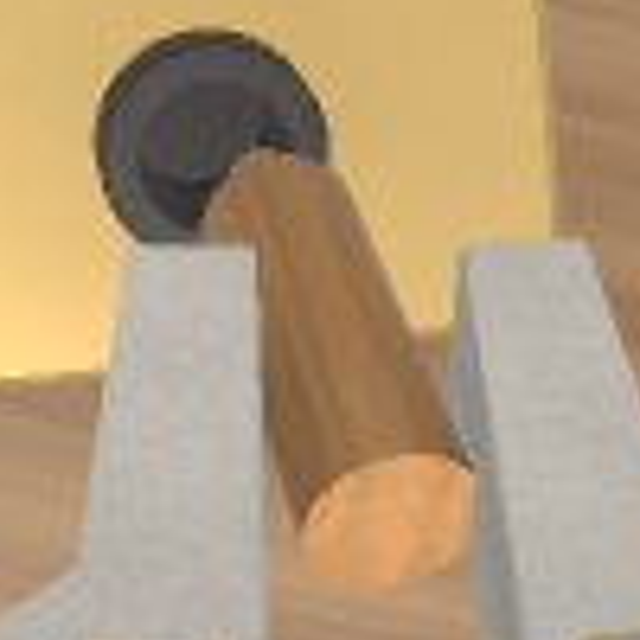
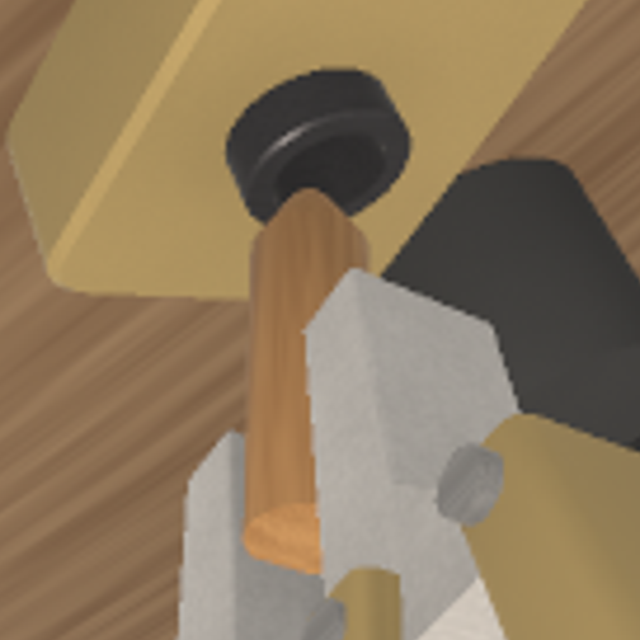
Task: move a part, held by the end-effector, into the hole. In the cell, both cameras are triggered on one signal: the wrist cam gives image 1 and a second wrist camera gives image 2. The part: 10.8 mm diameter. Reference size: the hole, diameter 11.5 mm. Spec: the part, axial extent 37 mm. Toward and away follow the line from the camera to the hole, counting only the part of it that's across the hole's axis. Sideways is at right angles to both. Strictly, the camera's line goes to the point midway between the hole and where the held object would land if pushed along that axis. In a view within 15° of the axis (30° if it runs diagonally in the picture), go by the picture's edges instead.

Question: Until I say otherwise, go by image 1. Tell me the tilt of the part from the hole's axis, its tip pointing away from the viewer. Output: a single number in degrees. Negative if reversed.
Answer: -21
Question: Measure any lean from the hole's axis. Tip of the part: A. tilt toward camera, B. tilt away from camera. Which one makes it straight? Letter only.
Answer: B
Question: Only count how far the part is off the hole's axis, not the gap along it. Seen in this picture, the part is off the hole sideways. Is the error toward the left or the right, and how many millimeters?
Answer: Toward the right, 2.4 mm
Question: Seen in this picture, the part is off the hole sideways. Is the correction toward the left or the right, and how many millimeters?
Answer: Toward the left, 2.4 mm
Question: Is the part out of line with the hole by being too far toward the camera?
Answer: No
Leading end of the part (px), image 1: [258, 169]
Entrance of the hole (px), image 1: [215, 157]
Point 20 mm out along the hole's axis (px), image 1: [250, 231]
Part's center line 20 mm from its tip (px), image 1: [324, 341]
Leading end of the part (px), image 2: [309, 201]
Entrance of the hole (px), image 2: [330, 175]
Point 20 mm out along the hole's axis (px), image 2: [413, 344]
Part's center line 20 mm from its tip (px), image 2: [311, 368]
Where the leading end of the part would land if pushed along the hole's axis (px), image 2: [306, 195]
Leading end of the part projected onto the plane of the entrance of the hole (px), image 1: [257, 167]
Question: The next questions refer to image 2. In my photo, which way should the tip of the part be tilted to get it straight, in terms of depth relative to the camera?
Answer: Toward the camera
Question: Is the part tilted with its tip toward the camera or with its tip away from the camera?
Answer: It's tilted 13° with its tip away from the camera.
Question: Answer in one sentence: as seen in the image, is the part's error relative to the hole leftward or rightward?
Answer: Its error is leftward.
